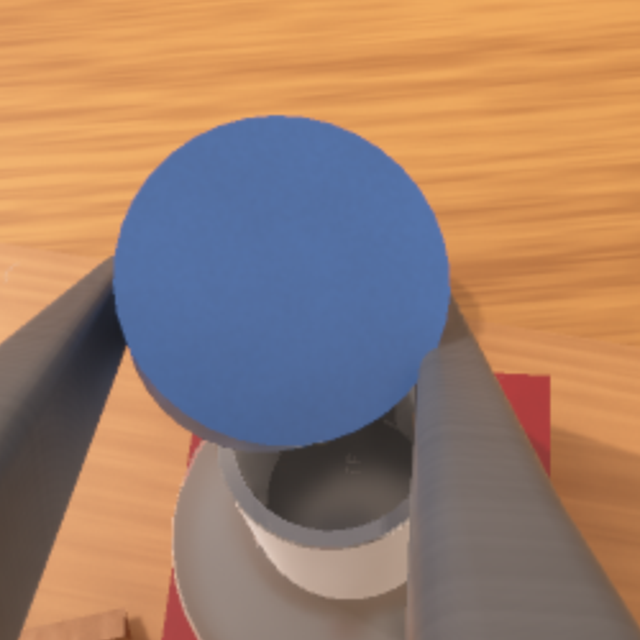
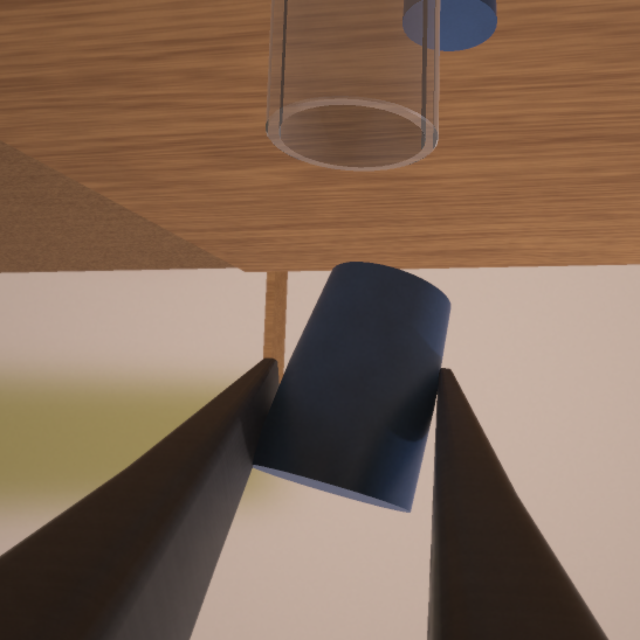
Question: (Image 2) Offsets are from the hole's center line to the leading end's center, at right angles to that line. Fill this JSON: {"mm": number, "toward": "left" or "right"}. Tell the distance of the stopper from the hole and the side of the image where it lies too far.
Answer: {"mm": 9, "toward": "right"}
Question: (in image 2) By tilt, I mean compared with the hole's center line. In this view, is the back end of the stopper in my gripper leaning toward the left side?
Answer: Yes
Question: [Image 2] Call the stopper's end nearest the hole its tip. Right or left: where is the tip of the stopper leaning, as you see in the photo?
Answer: right
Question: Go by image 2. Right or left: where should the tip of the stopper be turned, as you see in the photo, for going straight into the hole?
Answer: left
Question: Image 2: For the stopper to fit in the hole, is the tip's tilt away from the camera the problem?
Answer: Yes
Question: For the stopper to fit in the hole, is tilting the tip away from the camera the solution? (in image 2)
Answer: No
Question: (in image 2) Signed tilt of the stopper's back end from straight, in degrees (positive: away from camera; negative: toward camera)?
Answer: -10°
